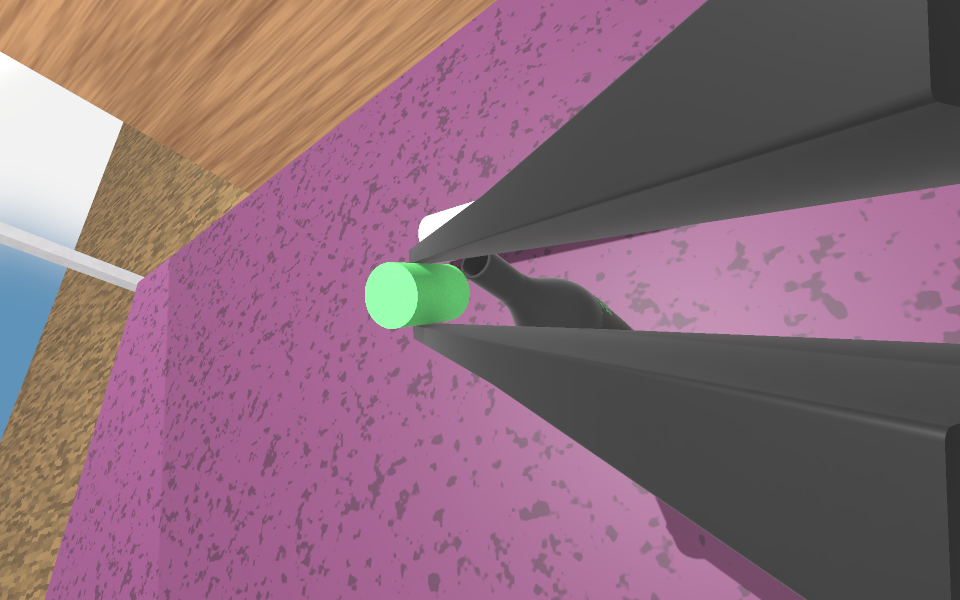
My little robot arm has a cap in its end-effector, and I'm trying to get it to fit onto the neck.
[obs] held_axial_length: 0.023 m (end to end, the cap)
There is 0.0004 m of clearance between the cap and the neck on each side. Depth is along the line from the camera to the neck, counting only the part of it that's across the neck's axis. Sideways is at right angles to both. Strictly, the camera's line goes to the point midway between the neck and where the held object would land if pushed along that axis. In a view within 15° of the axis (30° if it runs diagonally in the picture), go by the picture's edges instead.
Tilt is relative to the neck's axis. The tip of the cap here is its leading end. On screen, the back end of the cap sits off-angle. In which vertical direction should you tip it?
Up
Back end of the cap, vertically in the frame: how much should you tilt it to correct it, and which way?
17°, up
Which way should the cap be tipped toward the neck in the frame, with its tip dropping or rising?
dropping
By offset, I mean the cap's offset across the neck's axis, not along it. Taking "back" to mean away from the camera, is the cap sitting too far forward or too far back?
too far forward
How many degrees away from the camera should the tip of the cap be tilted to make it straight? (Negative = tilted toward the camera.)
-21°
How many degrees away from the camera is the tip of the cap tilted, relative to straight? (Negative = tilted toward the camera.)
21°
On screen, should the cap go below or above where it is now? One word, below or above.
above
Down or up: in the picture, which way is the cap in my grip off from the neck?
down
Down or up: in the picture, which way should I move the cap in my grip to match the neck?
up
